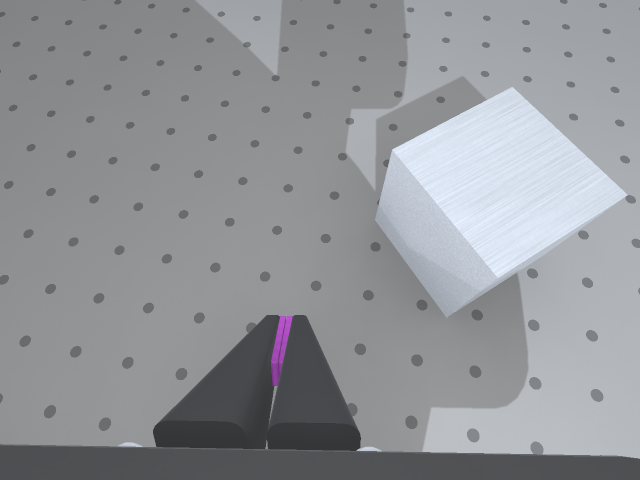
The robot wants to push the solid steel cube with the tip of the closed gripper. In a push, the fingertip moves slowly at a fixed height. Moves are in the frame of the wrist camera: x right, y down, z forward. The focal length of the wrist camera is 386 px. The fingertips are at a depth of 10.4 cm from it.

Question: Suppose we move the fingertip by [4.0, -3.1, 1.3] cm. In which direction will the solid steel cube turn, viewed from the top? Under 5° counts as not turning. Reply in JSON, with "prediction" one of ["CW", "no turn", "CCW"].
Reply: {"prediction": "CW"}
